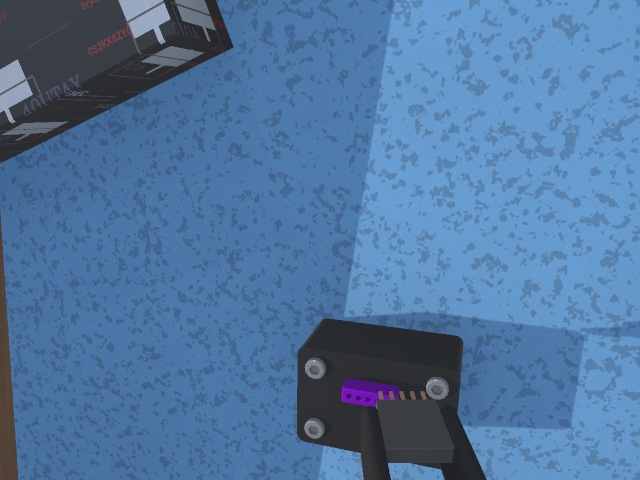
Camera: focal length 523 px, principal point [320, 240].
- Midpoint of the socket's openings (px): [368, 399]
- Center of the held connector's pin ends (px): [401, 392]
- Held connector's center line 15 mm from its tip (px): [411, 429]
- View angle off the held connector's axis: 31°
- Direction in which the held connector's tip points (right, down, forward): [0.00, -0.24, 0.97]
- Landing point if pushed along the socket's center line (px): [404, 382]
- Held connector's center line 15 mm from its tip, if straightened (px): [391, 427]
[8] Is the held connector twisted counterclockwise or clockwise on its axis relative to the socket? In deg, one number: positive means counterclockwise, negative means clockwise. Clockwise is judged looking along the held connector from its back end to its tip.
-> 1
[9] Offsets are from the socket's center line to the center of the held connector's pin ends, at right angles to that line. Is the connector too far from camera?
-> No
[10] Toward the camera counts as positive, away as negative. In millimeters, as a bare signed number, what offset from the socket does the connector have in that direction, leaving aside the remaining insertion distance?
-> 8.5
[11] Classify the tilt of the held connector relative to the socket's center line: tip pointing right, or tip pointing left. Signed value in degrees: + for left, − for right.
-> 16
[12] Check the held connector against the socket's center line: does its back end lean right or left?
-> Right
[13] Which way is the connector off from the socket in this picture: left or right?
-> right
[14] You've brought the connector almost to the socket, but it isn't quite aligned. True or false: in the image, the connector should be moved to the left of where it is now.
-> True
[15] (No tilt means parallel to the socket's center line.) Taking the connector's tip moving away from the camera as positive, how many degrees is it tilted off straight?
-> 5°
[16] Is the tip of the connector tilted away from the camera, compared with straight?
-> Yes
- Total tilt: 17°
